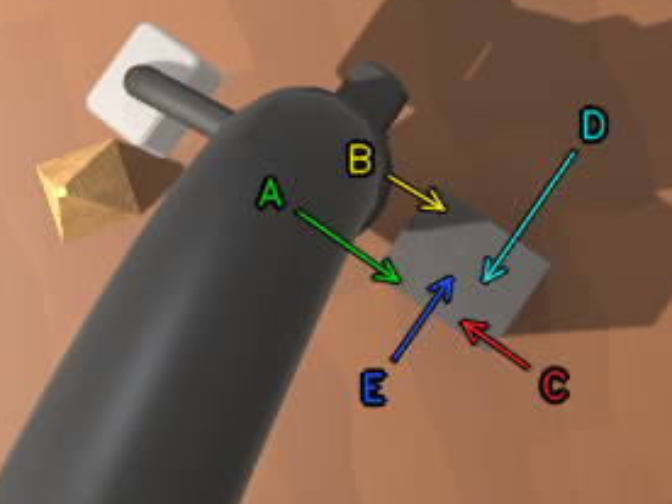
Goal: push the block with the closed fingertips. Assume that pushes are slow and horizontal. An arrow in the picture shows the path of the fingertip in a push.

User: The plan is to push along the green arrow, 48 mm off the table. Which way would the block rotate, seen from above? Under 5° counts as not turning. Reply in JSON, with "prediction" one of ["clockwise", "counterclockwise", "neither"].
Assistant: {"prediction": "counterclockwise"}
